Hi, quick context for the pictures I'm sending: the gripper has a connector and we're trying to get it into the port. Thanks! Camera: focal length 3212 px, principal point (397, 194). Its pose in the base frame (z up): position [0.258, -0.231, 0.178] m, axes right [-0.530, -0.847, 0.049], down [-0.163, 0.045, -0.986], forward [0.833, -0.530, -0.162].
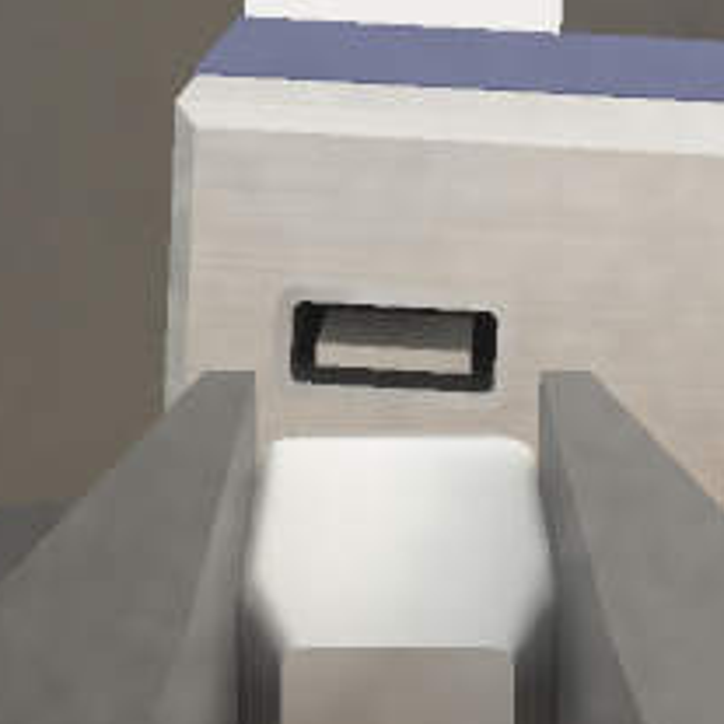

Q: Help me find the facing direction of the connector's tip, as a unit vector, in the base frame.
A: [0.85, -0.53, 0.01]
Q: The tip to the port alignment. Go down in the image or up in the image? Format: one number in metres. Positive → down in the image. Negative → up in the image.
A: -0.0032
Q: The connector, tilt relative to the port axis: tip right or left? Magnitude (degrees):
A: Left, 2.2°
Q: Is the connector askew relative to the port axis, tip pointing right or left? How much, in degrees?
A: Left, 2.2°
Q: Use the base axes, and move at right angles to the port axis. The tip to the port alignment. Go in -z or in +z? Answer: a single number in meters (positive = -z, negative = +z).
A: -0.0032
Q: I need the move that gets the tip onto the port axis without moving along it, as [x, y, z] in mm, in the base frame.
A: [0.6, 0.9, 3.2]
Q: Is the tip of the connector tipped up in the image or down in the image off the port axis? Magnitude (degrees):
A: Up, 0.9°
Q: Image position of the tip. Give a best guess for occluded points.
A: (397, 470)
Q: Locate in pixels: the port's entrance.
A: (393, 347)
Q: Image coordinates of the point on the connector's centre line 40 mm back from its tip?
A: (397, 705)
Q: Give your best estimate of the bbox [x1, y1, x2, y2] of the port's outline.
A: [289, 300, 498, 394]
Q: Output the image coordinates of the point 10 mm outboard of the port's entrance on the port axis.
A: (386, 382)
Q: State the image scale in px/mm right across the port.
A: 16.1
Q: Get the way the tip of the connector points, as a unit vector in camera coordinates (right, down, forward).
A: [0.00, -0.18, 0.98]
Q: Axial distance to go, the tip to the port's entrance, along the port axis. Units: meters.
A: Can't tell exactly from nearly end-on: roughly 0.0110 to 0.0320 m. A look from the side would settle it.
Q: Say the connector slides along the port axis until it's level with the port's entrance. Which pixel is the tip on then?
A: (409, 398)
